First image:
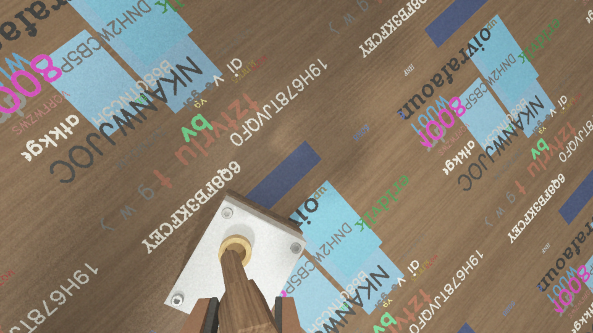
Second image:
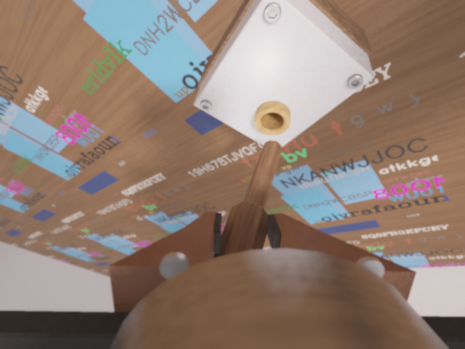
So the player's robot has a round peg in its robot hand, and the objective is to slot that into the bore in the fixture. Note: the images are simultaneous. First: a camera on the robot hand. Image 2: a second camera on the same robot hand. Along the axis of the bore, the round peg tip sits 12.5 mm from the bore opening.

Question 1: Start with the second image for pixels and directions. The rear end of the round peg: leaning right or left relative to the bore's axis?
left
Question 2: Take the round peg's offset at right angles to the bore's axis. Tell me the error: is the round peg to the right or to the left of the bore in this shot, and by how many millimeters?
To the right, 2 millimeters
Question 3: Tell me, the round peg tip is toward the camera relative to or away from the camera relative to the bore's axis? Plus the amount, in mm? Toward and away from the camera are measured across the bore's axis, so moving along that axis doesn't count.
3 mm away
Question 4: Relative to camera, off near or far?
Far
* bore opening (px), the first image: [235, 254]
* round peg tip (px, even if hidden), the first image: [229, 257]
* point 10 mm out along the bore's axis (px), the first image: [234, 261]
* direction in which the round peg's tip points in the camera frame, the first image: [-0.35, -0.01, 0.94]
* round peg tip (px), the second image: [273, 145]
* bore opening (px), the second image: [272, 122]
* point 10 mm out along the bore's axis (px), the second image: [270, 136]
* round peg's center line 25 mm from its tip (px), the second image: [260, 185]
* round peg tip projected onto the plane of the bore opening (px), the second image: [274, 127]
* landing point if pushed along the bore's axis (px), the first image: [231, 248]
